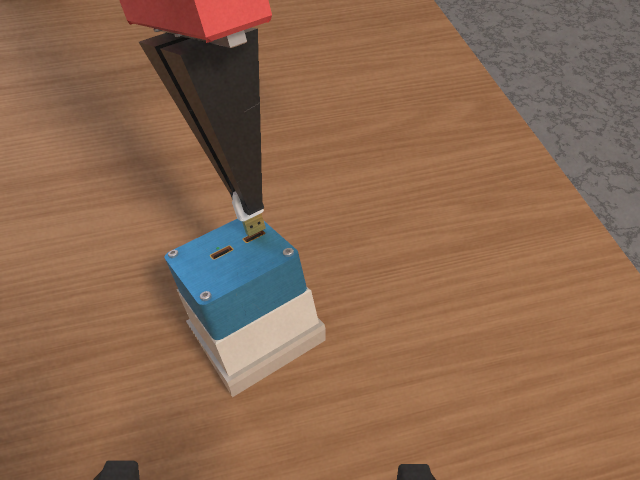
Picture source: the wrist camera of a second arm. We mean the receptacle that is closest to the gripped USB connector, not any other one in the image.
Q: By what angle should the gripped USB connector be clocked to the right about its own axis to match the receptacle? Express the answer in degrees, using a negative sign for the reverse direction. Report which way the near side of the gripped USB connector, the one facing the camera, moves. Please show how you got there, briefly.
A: Across its tip, its midline runs from (247, 235) to (264, 227)
Matched to the receptacle, that would run from (247, 235) to (264, 227)
So it's rolled about 0°
Answer: 0
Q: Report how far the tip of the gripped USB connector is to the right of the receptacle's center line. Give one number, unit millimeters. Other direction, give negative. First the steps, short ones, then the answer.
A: Tip at (256, 231), receptacle at (254, 236)
Gap along the axis ≈ 1.4 mm
Pushed straight in, it lands at (256, 233)
Its miss has a component of 3.4 px to the right
Scale that way ≈ 1.63 px/mm
Offset = 3.4 / 1.63 = 2.1 mm
Answer: 2.1
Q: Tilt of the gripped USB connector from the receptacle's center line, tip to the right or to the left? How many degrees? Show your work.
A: Tip at (256, 231)
10 mm back along its center line: (251, 217)
If it were straight, that would be at (252, 218)
The difference has a component of 0.4 px to the left
At about 1.66 px/mm, that's 0.4 / 1.66 = 0.2 mm
Its rear end leans asin(0.2 / 10) = 1° that way, so its tip points to the right
Answer: 1° right
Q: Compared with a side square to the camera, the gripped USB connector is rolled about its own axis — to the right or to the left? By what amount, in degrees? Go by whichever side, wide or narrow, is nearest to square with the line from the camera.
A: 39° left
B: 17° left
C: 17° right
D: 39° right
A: C
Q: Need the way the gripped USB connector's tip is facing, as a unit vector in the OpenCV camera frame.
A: [0.21, 0.82, 0.53]
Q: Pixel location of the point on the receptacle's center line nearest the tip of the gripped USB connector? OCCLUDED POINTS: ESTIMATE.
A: (253, 234)
